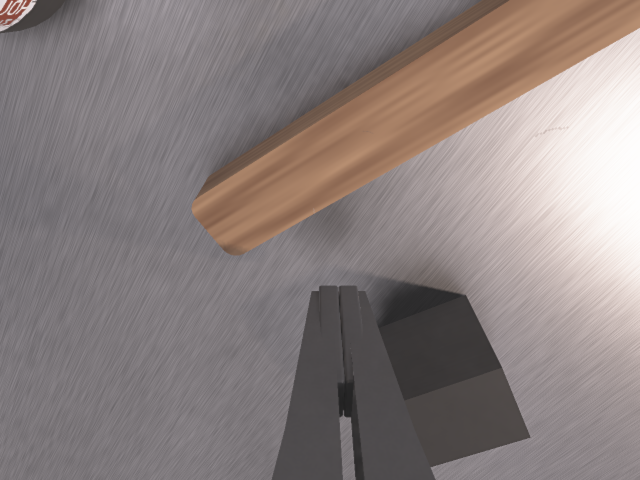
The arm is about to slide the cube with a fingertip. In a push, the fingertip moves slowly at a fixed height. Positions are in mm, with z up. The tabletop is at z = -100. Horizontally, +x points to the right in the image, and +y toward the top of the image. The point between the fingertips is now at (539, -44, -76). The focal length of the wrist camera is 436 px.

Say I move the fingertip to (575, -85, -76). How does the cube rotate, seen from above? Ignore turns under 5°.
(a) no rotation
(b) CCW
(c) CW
b
